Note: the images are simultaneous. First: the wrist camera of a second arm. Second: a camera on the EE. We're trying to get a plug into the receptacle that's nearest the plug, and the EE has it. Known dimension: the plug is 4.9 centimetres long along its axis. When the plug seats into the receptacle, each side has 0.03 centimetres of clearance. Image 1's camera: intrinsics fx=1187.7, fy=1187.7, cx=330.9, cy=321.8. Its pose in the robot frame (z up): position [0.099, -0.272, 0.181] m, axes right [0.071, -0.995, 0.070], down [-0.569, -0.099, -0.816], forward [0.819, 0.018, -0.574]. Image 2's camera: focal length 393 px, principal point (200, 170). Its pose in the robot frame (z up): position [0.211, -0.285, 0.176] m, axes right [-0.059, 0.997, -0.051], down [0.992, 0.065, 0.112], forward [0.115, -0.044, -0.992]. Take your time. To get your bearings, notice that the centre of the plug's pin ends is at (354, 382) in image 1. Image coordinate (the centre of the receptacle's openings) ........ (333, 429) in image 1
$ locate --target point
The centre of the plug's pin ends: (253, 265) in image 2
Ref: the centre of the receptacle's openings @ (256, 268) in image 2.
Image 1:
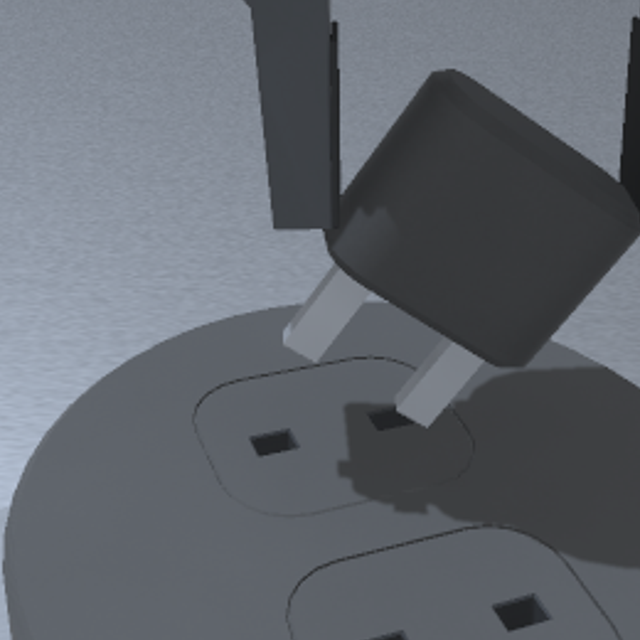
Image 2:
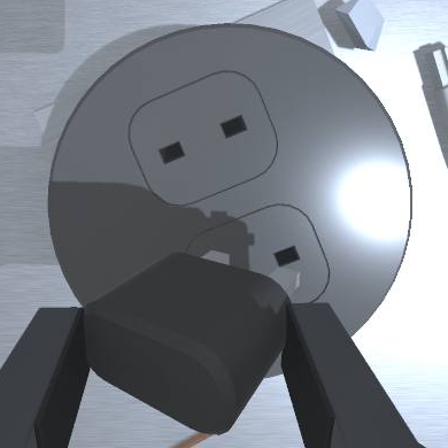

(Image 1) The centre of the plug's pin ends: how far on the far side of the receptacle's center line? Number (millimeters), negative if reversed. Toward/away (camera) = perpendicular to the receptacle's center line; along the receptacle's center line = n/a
-6

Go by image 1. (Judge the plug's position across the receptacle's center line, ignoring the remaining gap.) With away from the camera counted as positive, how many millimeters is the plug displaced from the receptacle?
-6 mm

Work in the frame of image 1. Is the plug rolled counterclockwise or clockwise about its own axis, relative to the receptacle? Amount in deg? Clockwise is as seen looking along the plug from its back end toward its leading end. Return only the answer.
clockwise, 23°

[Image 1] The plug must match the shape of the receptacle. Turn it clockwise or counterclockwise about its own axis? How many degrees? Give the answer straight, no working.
counterclockwise, 23°

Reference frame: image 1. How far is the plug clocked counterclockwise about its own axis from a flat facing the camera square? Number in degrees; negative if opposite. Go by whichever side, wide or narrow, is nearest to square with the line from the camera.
21

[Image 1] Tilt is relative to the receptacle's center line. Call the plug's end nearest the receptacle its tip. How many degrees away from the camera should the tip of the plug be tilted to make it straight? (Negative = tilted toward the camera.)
10°
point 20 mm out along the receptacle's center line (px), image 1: (342, 336)
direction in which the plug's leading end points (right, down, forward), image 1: [-0.57, 0.73, 0.38]
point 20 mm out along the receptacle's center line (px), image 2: (262, 293)
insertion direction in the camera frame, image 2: [0.05, -0.11, 0.99]
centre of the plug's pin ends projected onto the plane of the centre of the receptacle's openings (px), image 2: (249, 249)
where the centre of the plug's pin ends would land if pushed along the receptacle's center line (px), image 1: (346, 455)
